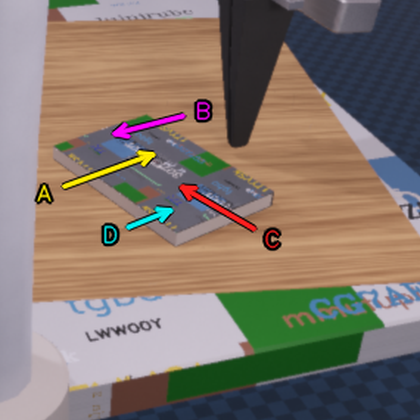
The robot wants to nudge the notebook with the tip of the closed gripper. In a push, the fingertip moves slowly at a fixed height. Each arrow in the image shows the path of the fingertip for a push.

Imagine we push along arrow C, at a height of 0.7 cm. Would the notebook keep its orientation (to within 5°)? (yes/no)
yes
